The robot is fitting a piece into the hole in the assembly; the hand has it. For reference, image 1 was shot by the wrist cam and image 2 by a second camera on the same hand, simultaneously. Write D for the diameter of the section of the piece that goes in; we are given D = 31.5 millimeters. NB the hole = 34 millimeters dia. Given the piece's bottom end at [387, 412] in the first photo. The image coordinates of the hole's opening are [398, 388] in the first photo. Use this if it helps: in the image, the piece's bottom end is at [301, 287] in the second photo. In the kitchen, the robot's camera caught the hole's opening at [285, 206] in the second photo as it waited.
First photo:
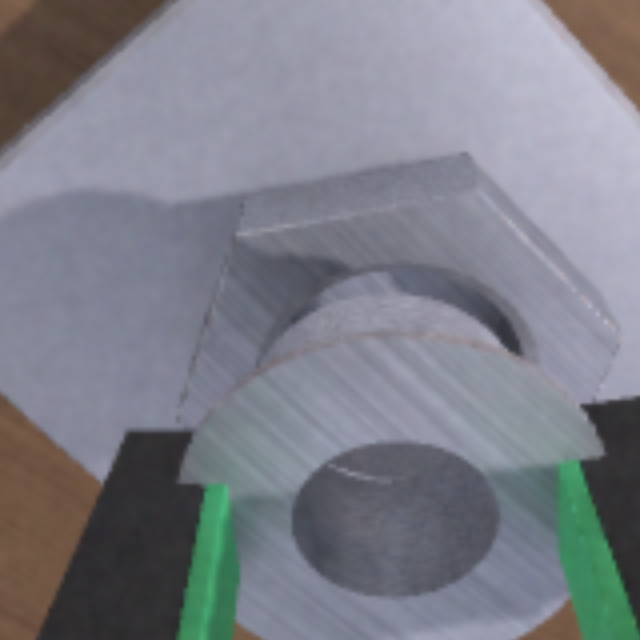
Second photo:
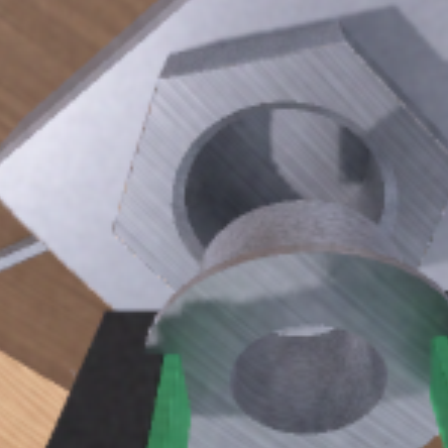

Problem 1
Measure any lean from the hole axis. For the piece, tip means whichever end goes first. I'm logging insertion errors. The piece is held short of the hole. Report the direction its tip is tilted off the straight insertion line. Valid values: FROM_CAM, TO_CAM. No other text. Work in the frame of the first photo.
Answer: FROM_CAM
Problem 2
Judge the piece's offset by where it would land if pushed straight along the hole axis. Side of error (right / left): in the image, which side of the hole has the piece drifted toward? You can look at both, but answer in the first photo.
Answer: Left
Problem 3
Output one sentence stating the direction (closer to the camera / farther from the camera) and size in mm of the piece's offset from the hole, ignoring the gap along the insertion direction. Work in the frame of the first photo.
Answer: The piece is 6.6 mm closer to the camera.
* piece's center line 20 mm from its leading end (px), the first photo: [394, 509]
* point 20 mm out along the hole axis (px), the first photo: [407, 476]
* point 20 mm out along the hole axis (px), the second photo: [287, 266]
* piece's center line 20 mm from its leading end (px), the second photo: [307, 371]
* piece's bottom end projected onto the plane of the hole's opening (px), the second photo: [297, 238]
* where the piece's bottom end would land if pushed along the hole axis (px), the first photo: [382, 347]
